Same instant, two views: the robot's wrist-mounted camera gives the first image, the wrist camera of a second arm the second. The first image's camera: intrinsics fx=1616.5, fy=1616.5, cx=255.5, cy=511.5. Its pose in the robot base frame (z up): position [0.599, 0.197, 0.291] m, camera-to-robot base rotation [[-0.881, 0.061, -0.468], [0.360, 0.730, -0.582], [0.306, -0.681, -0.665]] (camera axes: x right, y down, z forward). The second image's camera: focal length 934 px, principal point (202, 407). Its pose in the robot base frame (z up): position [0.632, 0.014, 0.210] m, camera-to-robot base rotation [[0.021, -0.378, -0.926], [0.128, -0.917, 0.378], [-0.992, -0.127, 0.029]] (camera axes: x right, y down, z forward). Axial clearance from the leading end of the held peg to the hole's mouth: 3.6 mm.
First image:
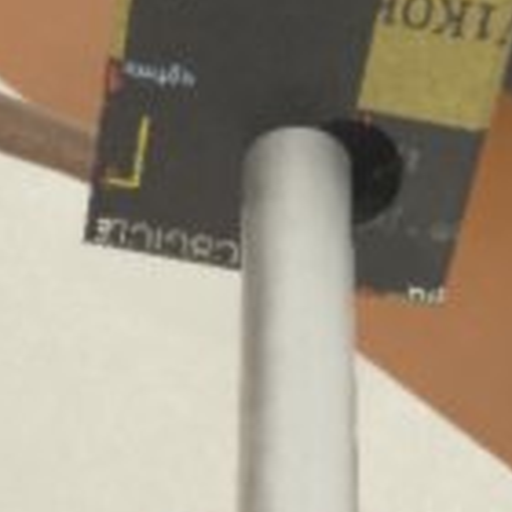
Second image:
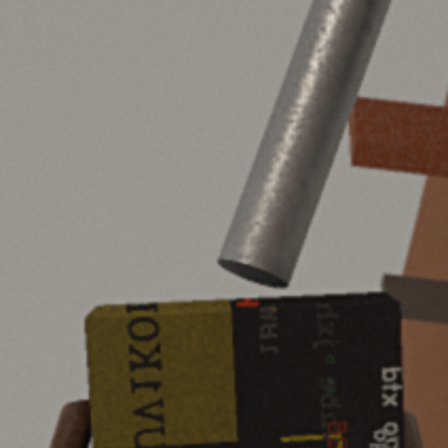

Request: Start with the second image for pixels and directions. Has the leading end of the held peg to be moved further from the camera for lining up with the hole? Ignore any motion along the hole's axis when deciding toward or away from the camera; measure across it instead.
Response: yes

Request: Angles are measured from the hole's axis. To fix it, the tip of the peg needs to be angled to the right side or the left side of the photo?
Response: It needs to be angled to the right side.

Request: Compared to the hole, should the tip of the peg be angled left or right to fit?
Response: Right.

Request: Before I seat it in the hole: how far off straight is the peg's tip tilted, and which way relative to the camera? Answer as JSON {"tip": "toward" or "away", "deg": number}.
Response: {"tip": "toward", "deg": 10}

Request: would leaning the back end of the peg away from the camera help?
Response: no
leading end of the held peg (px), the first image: (296, 167)
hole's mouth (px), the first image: (347, 173)
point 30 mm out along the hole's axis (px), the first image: (350, 303)
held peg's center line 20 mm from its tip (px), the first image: (297, 325)
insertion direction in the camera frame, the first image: [0.04, -0.55, 0.84]
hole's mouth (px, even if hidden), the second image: (254, 301)
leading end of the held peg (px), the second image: (252, 274)
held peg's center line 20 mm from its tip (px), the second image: (300, 141)
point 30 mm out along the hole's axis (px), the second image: (245, 89)
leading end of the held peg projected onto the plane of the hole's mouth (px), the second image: (253, 300)
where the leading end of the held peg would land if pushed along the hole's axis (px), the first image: (297, 153)
